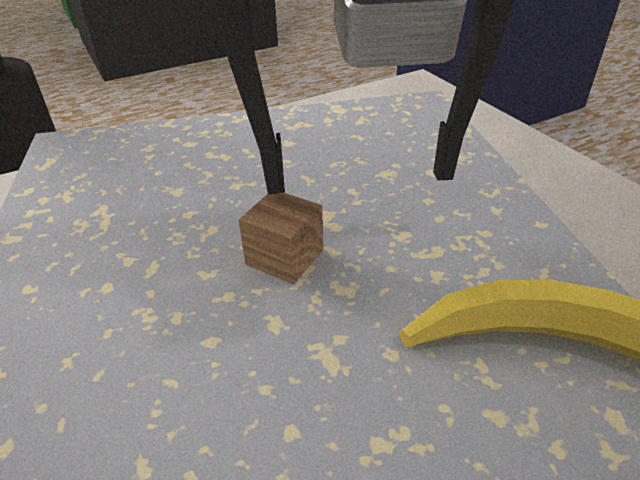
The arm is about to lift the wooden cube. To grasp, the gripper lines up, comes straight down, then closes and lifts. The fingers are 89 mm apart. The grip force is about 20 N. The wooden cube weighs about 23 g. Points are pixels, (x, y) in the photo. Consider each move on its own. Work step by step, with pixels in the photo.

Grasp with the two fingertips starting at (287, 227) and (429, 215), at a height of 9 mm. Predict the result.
Way in: a finger hits the wooden cube at (282, 199).
Answer: A finger hits the wooden cube on the way in.

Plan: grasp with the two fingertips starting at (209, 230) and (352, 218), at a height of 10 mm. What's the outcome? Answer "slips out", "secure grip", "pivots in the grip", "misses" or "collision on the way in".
Way in: clear.
The fingers overlap it by 24 mm from their tips.
They meet a corner or a slope.
That's too steep for friction to hold.
Answer: slips out

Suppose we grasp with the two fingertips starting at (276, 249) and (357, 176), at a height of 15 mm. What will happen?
Way in: a finger hits the wooden cube at (278, 228).
Answer: A finger hits the wooden cube on the way in.
